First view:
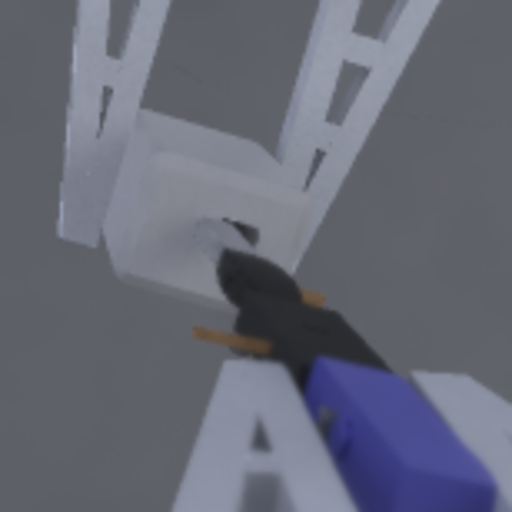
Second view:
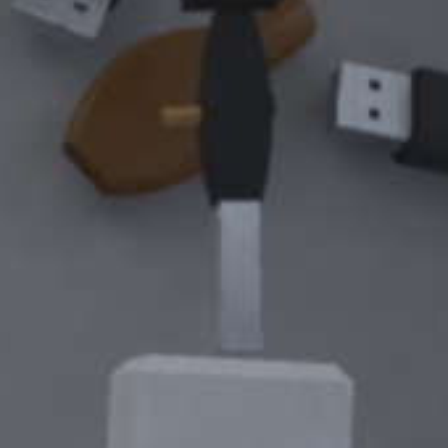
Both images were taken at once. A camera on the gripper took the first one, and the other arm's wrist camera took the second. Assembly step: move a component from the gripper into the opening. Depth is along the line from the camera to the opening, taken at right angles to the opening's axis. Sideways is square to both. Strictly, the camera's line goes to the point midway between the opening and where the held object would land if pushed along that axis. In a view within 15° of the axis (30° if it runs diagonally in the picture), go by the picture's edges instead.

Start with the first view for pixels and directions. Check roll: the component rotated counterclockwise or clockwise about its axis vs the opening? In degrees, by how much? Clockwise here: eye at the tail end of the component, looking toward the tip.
2 degrees counterclockwise

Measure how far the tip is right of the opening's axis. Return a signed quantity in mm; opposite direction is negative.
-1.7

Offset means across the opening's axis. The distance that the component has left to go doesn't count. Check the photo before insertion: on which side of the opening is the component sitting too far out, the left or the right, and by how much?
The left, 1.7 mm

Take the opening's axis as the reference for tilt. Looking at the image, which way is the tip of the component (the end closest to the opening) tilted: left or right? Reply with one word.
left

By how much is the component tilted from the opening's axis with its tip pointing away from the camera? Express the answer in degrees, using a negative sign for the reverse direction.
-3

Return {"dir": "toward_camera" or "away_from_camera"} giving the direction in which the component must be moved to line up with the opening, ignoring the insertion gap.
{"dir": "away_from_camera"}

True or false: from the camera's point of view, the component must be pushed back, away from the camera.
True
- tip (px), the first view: x=212, y=229
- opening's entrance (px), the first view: x=236, y=236
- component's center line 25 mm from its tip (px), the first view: x=272, y=304
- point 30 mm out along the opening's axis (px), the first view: x=292, y=323
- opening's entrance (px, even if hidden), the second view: x=206, y=360
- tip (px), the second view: x=238, y=351
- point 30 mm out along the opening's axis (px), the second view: x=223, y=5
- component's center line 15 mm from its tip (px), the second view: x=235, y=173
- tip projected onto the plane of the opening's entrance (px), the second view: x=238, y=362
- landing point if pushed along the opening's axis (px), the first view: x=211, y=227
